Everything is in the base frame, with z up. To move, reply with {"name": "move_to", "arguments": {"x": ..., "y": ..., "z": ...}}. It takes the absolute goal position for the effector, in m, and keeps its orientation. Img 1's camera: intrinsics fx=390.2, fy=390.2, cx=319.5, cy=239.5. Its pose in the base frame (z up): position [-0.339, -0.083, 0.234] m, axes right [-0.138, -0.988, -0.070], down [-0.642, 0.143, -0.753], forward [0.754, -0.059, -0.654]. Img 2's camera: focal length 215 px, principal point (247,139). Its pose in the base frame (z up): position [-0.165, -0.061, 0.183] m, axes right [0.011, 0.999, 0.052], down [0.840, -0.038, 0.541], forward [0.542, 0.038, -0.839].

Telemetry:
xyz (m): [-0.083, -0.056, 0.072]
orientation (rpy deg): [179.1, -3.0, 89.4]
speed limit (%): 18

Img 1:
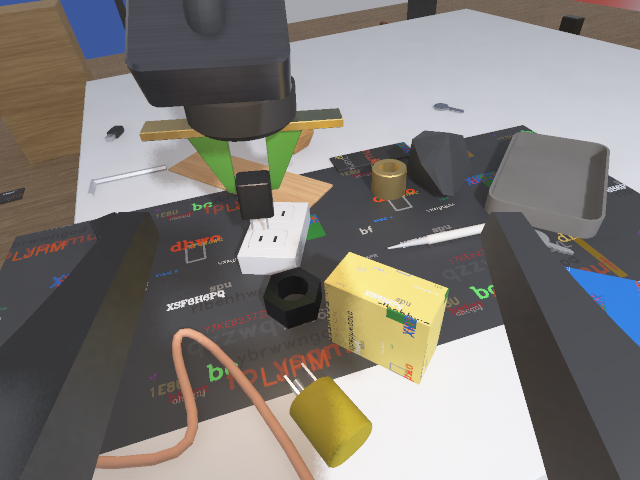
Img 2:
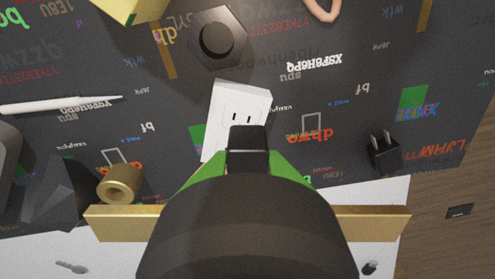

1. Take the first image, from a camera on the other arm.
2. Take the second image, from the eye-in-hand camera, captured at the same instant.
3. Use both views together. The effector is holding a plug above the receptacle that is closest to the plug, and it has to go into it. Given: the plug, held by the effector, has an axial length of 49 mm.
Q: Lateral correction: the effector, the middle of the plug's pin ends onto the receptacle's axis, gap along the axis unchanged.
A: {"name": "move_to", "arguments": {"x": -0.084, "y": -0.060, "z": 0.072}}
